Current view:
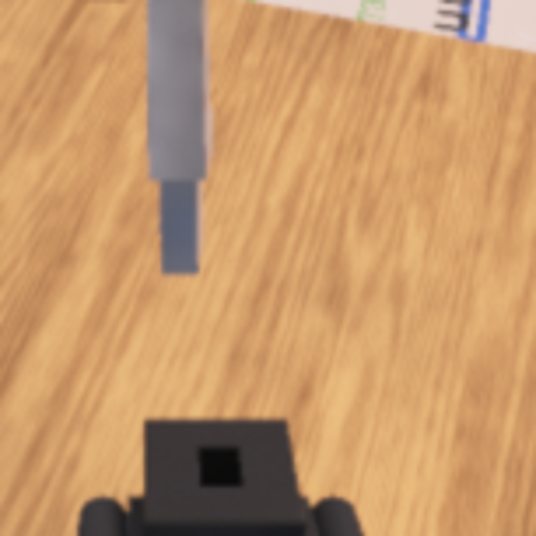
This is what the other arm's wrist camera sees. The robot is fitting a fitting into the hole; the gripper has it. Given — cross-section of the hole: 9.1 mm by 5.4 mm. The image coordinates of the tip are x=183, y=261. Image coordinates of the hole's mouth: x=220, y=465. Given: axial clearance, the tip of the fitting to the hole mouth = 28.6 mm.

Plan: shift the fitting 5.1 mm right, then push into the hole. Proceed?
Not yet. Roll the fitting 6° counterclockwise, as seen from its back end. Then make that move, and guide it straight in.
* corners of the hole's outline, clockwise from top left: x=197, y=445, x=239, y=445, x=243, y=486, x=200, y=486
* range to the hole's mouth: 15.8 cm
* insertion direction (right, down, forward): [0.00, 0.88, 0.48]
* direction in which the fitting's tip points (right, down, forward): [0.03, 0.89, 0.46]
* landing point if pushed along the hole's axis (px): x=180, y=466
